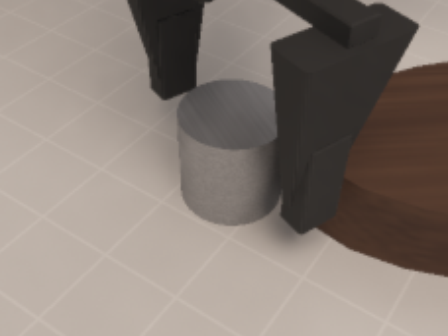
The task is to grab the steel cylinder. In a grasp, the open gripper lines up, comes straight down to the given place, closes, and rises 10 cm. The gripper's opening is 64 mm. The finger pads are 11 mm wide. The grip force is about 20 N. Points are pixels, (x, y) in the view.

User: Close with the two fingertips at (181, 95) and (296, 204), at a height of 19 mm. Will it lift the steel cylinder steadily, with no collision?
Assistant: Yes
